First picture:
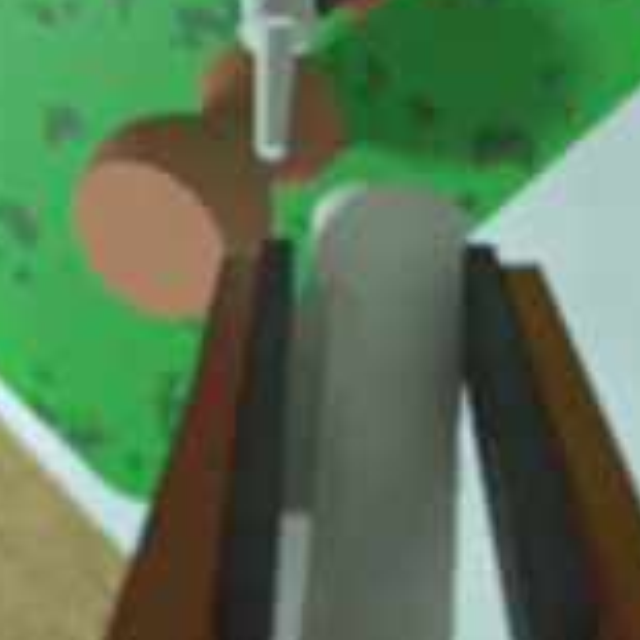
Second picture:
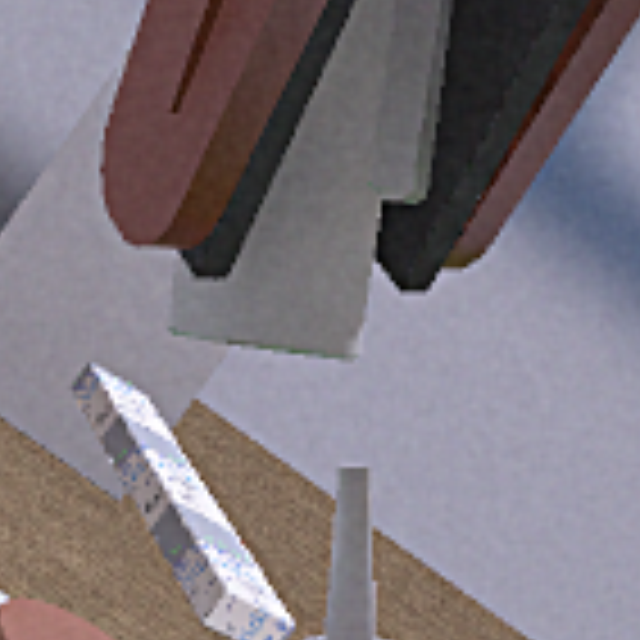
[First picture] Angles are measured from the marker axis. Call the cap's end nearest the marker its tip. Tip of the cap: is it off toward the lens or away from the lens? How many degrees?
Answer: Away from the lens, 5°
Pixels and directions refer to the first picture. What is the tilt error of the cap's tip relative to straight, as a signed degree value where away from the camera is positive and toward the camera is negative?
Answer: +5°
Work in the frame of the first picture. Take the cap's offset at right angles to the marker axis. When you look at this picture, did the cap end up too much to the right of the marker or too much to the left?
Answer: right
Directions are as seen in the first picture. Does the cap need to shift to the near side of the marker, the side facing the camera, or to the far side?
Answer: far
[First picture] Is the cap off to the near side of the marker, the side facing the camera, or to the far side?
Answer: near
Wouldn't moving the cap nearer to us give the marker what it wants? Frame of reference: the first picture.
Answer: No
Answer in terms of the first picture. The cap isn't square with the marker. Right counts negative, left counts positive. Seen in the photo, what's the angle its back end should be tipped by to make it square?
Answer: -5°
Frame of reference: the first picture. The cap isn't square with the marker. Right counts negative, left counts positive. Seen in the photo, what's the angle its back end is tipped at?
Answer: 5°
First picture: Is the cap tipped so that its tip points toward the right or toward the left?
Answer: Its tip points toward the right.
